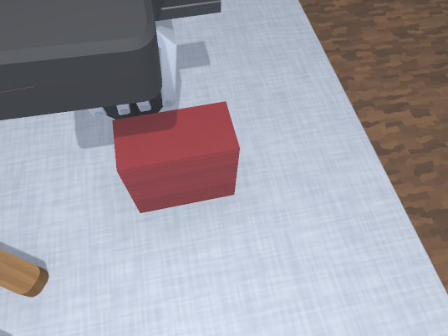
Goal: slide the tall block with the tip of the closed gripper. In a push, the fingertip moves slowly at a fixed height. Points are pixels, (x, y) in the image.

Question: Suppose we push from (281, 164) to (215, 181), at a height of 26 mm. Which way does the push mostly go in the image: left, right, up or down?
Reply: left

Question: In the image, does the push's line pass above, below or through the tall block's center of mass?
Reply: Below it

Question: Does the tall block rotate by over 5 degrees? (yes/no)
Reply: yes
